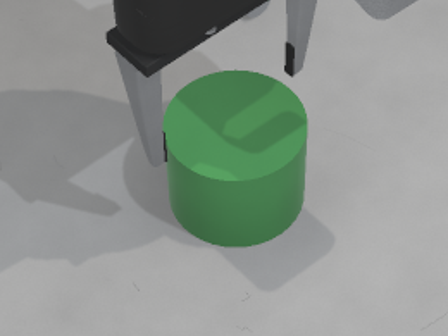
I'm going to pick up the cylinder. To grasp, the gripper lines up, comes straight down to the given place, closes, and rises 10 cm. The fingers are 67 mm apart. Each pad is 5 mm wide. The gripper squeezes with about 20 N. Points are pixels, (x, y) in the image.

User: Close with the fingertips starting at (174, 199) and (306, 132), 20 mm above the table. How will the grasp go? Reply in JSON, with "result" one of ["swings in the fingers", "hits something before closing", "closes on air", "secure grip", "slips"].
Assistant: {"result": "secure grip"}
